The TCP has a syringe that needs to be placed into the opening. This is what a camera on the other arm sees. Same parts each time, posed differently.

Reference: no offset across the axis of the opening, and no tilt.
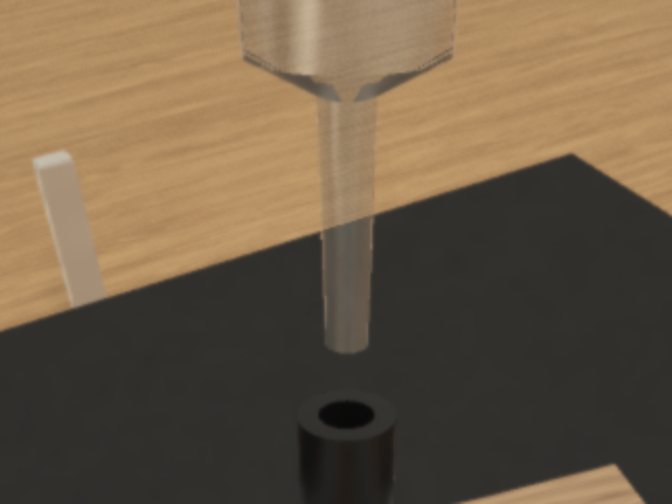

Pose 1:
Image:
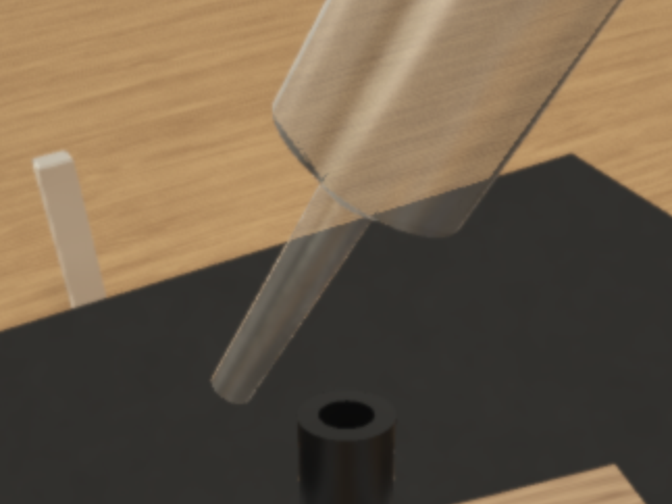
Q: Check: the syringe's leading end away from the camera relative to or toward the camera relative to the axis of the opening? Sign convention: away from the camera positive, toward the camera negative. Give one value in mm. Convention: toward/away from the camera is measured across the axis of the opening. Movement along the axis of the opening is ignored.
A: -3.1

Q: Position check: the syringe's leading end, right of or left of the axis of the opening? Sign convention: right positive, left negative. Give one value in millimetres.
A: -10.4

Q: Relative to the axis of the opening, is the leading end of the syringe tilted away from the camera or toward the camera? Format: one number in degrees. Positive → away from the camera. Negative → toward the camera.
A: 12
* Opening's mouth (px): [346, 414]
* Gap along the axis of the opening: 4.9 mm

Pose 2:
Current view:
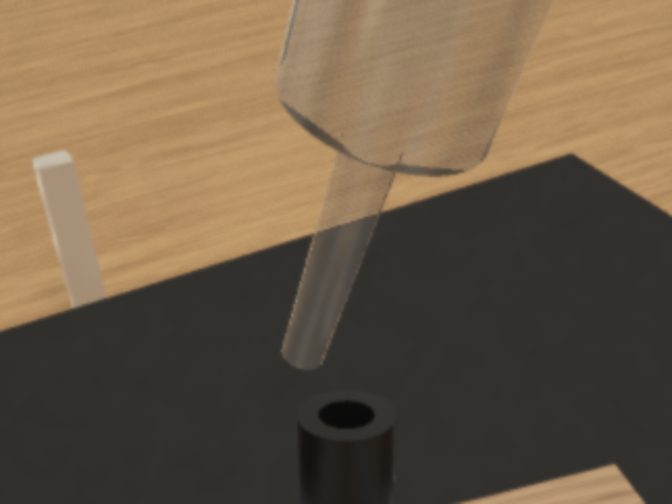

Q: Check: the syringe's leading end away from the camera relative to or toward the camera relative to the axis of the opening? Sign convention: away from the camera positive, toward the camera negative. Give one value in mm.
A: -0.4

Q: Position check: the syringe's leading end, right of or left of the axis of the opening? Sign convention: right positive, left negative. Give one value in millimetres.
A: -4.0

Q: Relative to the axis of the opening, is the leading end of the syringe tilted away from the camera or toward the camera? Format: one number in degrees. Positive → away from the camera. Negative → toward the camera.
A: 15
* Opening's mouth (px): [346, 414]
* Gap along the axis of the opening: 6.4 mm

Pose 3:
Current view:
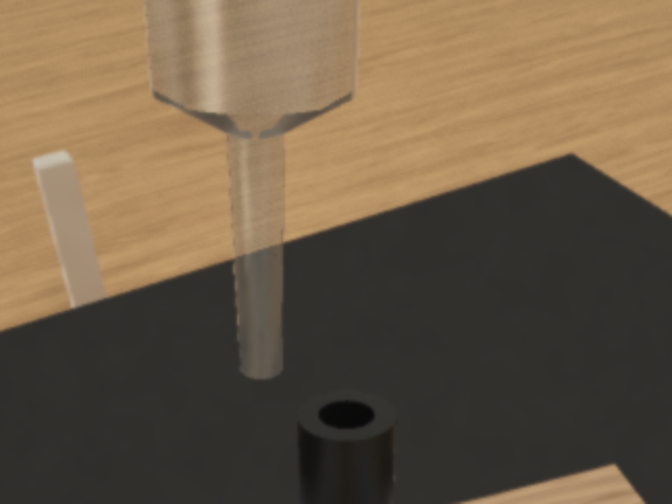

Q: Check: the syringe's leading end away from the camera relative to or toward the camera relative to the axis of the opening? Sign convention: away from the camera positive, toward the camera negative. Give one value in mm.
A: 1.3

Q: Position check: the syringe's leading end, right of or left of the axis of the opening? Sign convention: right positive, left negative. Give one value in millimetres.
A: -7.8

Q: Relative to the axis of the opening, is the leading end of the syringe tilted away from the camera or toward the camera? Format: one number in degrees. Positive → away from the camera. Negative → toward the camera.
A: -2
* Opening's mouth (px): [346, 414]
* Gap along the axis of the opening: 4.2 mm

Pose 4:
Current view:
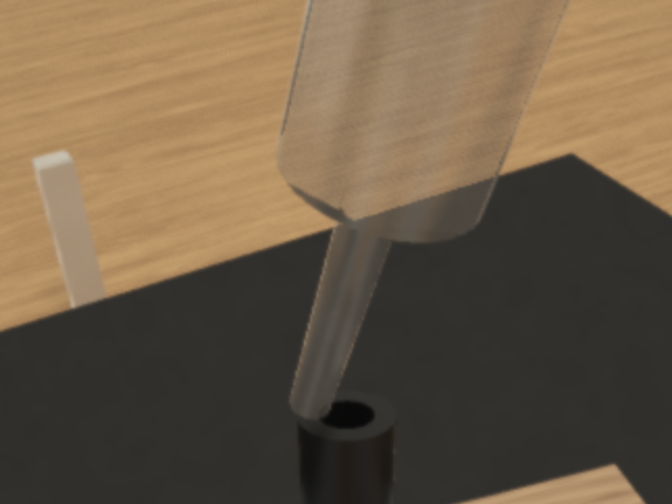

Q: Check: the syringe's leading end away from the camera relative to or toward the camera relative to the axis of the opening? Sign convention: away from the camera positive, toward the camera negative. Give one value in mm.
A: -0.8

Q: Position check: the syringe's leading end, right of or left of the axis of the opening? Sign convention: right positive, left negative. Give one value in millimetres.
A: -3.4

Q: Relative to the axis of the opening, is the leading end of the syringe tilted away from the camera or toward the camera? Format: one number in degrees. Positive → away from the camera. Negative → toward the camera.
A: 14
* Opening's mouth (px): [346, 414]
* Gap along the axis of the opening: 1.6 mm
